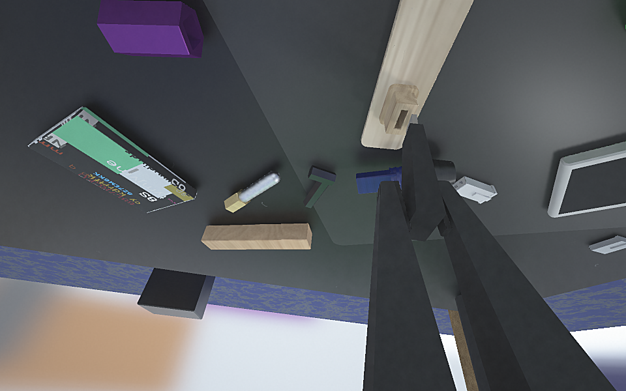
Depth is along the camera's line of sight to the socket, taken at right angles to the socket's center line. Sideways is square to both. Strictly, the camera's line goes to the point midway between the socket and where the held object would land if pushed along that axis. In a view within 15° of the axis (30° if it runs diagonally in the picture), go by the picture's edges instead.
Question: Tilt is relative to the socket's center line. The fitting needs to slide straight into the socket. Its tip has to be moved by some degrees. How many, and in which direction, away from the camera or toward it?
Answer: 3 degrees, toward the camera.
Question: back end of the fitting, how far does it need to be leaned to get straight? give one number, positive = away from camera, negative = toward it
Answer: +3°
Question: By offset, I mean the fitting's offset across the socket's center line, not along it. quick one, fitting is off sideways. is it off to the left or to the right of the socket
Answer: to the right
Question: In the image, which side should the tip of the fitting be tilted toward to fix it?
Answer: Left
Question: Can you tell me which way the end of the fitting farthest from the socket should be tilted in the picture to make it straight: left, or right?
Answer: Right
